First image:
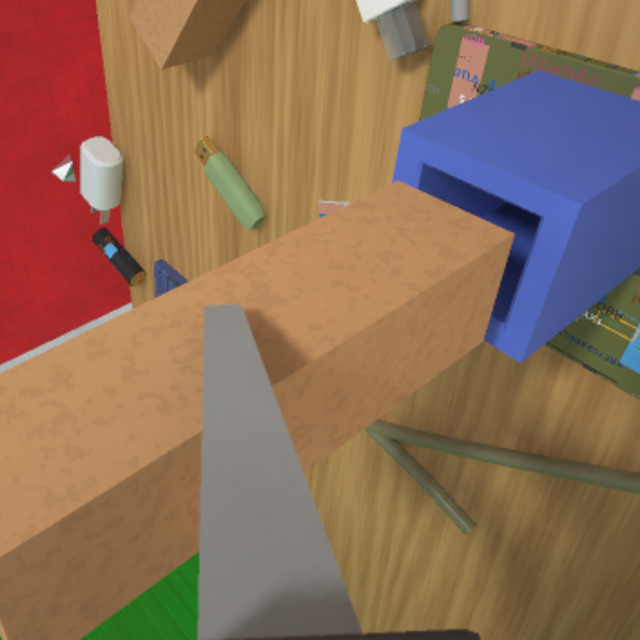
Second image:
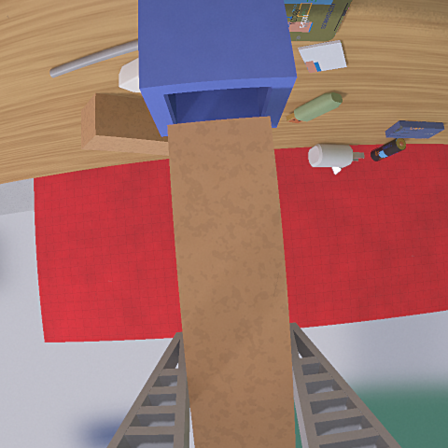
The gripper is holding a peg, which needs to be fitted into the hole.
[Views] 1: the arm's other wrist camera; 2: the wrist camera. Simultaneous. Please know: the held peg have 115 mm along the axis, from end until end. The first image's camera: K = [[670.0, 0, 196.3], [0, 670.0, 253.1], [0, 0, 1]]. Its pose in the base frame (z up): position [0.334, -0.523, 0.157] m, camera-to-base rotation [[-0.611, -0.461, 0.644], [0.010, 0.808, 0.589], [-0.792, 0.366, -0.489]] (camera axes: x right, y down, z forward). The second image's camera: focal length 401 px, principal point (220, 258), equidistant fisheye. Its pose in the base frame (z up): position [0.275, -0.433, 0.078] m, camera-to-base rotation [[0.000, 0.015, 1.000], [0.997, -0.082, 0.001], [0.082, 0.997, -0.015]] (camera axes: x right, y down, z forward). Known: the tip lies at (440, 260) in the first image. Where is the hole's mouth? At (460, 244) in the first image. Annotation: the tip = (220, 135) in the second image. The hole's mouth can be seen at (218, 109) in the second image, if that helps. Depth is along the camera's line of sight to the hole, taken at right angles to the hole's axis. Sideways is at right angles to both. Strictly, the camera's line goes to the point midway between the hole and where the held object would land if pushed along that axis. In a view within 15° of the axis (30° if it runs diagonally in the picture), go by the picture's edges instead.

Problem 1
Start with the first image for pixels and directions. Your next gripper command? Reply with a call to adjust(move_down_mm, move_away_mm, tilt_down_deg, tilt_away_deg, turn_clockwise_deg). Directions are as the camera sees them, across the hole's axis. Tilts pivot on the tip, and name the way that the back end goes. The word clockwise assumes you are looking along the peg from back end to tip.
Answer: adjust(-0.5, 0.8, 0, 0, 1)
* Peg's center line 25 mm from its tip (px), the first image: (368, 303)
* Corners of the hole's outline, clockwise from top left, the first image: (420, 165), (538, 219), (501, 325), (399, 265)
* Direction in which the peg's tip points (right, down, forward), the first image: [0.79, -0.37, 0.49]
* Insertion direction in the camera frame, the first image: [0.79, -0.37, 0.49]
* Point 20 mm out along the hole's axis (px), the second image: (223, 167)
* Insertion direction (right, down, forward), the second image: [-0.08, -1.00, 0.01]
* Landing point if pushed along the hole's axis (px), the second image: (217, 108)
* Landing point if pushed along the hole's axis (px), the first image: (464, 245)
